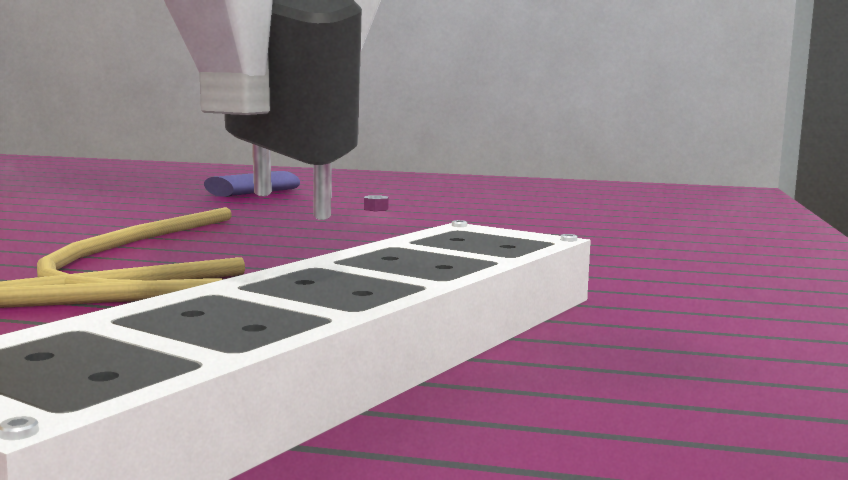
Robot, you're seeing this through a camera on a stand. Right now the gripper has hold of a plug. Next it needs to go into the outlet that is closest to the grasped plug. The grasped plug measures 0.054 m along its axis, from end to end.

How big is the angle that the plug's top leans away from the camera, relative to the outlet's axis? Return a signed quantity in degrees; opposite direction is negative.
-21.0
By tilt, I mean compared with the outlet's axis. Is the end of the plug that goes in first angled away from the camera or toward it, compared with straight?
away
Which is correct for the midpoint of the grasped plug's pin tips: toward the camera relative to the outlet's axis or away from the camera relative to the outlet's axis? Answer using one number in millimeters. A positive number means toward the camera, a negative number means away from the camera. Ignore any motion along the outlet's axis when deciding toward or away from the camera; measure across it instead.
-1.6
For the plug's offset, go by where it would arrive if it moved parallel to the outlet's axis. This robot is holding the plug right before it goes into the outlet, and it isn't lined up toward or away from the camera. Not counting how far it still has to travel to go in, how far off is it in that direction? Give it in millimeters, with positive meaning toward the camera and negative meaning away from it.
-1.6 mm
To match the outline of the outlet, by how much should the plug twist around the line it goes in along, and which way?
Clockwise, 2.4°.
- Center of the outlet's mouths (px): (332, 287)
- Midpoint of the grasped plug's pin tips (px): (292, 204)
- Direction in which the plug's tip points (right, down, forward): [-0.07, 0.85, 0.53]
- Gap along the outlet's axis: 21.2 mm
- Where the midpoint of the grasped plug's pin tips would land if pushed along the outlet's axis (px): (292, 286)
